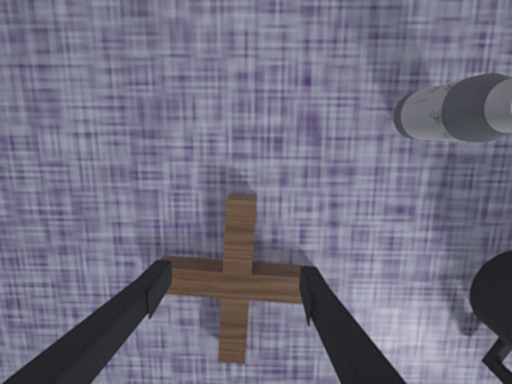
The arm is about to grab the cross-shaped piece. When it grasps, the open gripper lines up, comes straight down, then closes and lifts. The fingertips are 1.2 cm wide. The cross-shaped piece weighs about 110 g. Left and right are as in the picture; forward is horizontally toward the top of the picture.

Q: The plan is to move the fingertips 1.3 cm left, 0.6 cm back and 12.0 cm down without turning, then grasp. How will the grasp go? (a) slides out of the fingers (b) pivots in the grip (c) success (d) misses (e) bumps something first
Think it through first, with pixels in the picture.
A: Open fingertips: (196, 217) and (268, 220)
Their height above the table: 1.0 cm
Way in: clear.
The fingers overlap it by 1.6 cm from their tips.
Width at the pads: 2.4 cm
Once gripped, the pads press on it head-on.
Weight: about 110 g
Center of mass: (237, 279), 5.6 cm horizontally from the middle of where it's gripped
The pads can hold that.
Answer: c

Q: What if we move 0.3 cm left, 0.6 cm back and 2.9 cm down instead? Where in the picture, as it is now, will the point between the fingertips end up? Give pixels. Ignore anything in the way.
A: (234, 262)

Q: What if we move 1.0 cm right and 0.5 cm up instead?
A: (256, 278)

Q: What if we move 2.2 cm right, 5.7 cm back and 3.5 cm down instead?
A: (274, 331)

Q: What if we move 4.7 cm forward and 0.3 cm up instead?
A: (233, 183)

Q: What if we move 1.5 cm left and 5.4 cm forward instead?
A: (201, 166)

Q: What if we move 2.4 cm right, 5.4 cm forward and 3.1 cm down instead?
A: (280, 160)

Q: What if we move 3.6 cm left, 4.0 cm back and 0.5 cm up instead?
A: (165, 350)

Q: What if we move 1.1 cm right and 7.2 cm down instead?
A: (258, 229)
